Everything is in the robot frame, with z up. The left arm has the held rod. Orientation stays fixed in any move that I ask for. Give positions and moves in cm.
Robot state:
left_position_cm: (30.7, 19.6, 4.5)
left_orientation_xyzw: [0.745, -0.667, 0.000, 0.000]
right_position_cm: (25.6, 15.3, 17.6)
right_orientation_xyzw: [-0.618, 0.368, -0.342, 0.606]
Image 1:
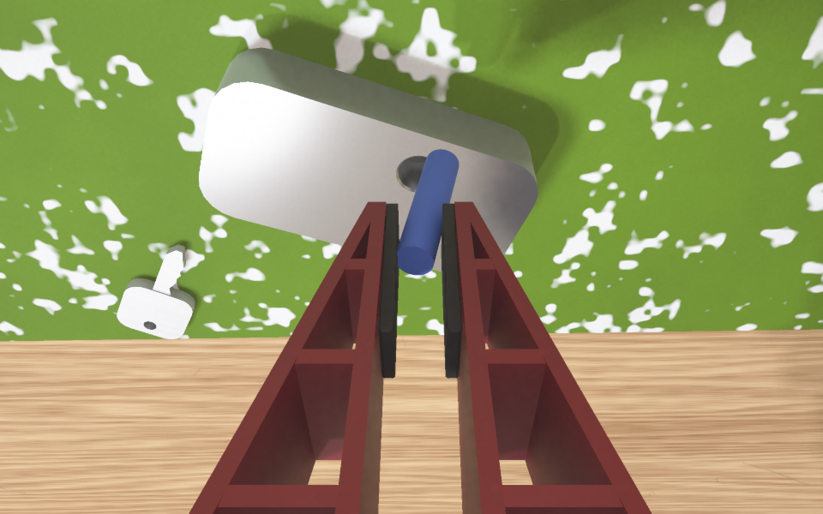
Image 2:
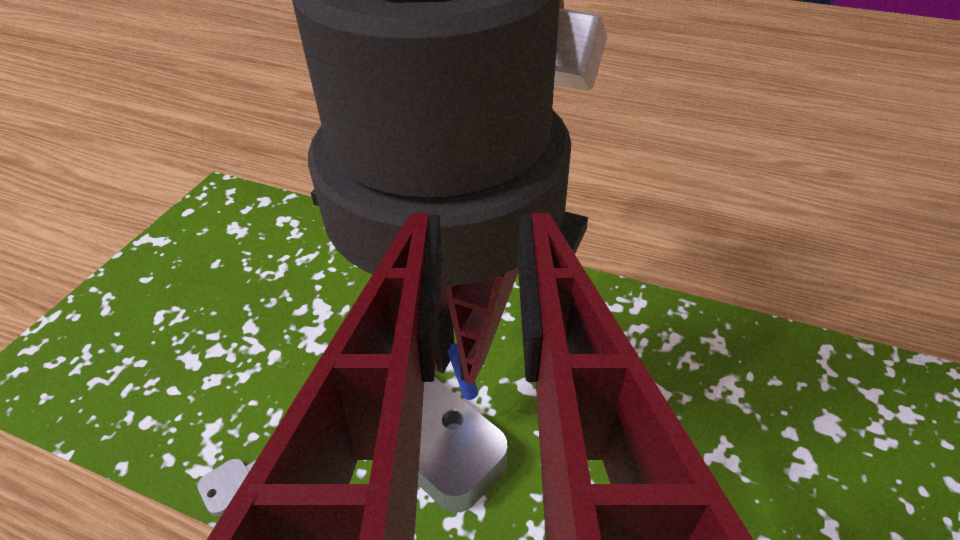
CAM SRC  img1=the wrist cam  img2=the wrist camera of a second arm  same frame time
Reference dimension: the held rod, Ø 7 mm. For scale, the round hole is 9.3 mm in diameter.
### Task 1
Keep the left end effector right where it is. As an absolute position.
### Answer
(30.7, 19.6, 4.5)

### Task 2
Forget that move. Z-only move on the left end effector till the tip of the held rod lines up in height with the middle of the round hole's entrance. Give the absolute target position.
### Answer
(30.7, 19.6, 3.5)
